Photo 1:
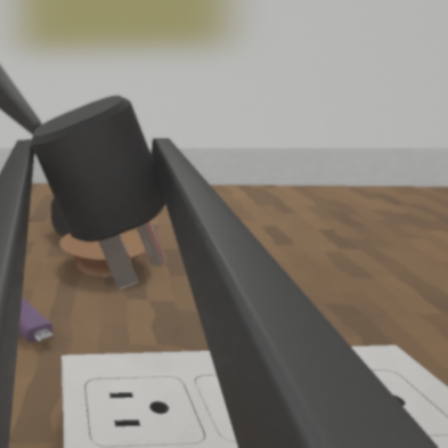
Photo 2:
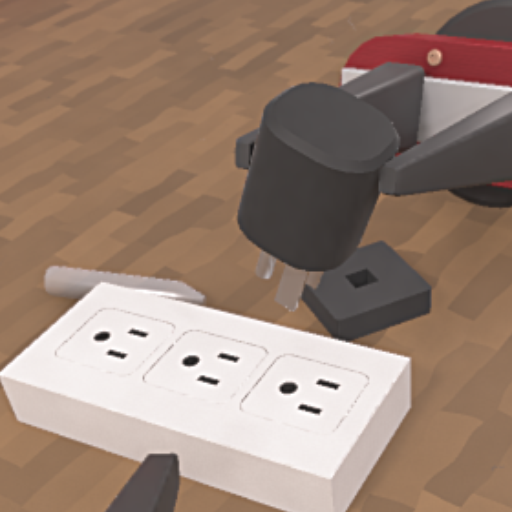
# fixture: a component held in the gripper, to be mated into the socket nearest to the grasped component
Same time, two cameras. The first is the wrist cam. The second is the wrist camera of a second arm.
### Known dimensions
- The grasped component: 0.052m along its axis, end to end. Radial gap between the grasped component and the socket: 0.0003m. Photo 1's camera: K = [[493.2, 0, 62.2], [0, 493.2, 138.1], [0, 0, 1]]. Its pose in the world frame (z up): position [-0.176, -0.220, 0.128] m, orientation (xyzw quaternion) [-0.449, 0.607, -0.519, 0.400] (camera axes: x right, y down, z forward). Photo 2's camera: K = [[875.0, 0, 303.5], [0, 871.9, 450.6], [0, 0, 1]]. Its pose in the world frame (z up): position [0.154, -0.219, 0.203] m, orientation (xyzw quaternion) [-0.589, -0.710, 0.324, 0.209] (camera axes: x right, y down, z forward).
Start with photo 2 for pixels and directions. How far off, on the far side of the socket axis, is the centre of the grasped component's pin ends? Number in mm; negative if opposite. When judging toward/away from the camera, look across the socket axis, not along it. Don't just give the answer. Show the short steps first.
Photo 2: leading end at (280, 284), socket at (304, 392)
Photo 1: leading end at (140, 269), socket at (140, 408)
Let g be the gap along the axis, d the offset away from photo 2's camera, and s the offset to the right in photo 2
s ≈ -3.3 mm
In photo 2 it looks 30.5 mm out along the axis: 0.76 g + 0.65 d + 0.01 s = 30.5
In photo 1 it looks 37.8 mm out along the axis: 0.8 g - 0.44 d - 0.4 s = 37.8
Solving: g = 43.5 mm, d = -3.9 mm
Final answer: -3.9
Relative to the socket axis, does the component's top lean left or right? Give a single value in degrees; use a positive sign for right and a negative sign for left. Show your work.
Leading end at (280, 284)
50 mm back along its center line: (332, 129)
If it were straight, that would be at (258, 108)
The difference has a component of 70.2 px right
At about 4.24 px/mm, that's 70.2 / 4.24 = 16.6 mm
Its top leans asin(16.6 / 50) = 19° that way, so its leading end points left
Final answer: 19
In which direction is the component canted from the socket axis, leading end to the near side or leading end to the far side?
Far side
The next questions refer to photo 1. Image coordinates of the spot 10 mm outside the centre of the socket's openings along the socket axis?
(140, 378)
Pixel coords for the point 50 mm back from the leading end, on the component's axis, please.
(80, 122)
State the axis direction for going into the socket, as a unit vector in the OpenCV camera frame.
[0.02, 0.99, 0.14]
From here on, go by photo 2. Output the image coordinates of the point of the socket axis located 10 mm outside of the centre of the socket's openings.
(301, 368)
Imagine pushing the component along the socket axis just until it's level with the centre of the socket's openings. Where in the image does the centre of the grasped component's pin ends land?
(295, 401)
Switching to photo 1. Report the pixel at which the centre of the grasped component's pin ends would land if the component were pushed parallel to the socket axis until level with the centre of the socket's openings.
(140, 397)
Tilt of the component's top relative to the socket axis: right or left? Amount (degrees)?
Left, 21°
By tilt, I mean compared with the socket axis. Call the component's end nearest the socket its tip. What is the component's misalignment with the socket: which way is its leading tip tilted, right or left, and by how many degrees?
Right, 21 degrees
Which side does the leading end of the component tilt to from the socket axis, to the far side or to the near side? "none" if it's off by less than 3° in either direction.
Far side
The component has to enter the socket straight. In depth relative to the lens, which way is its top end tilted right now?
Toward the lens
